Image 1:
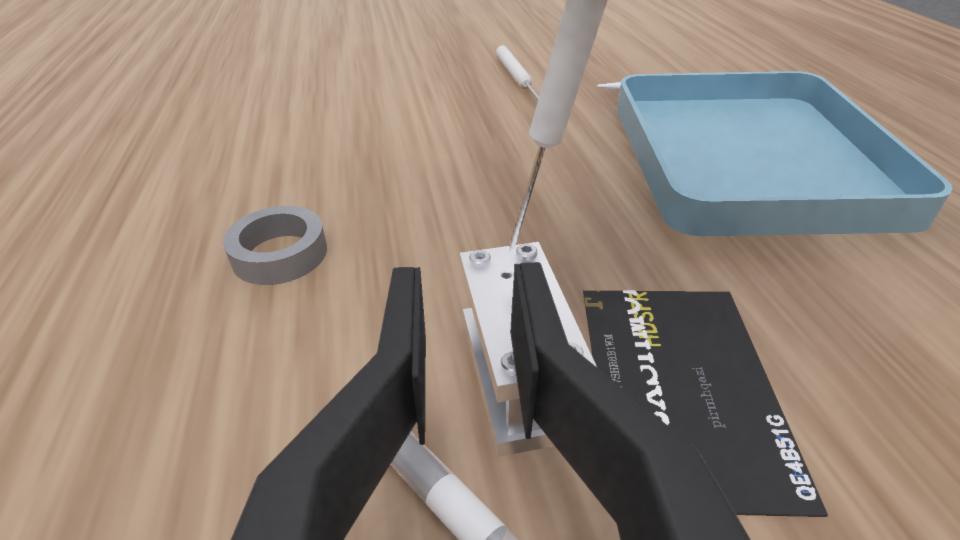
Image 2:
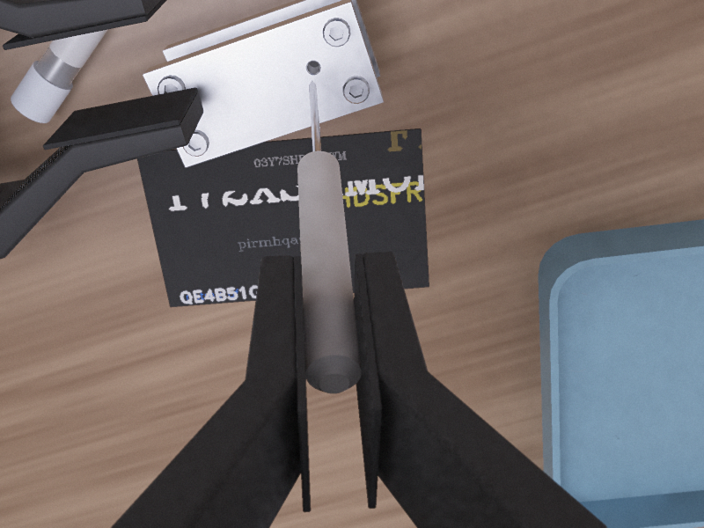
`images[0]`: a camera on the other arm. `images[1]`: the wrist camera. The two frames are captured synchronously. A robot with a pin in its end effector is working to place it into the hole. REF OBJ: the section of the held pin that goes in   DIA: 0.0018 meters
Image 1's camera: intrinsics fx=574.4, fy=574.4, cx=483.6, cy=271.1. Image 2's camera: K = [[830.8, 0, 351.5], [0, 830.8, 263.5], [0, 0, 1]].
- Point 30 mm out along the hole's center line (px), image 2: (308, 103)
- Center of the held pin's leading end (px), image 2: (312, 80)

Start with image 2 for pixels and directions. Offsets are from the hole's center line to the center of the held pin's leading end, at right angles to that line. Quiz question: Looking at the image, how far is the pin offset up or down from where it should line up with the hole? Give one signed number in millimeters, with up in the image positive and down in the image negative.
-0.9 mm
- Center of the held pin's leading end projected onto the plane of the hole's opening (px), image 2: (313, 71)
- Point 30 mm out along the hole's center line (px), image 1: (507, 190)
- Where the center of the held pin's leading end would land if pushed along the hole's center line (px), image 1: (509, 275)
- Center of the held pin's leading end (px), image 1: (509, 252)
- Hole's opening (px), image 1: (506, 274)
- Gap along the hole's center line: 8.6 mm

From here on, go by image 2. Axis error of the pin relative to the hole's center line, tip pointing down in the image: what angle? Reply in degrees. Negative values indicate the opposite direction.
-13

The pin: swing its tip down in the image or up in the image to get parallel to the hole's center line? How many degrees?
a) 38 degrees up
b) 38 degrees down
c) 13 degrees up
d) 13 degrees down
d
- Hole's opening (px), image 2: (313, 67)
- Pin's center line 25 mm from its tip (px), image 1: (532, 179)
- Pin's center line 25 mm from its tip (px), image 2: (316, 136)

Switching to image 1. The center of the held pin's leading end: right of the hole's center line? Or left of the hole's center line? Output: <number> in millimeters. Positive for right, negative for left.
0.9
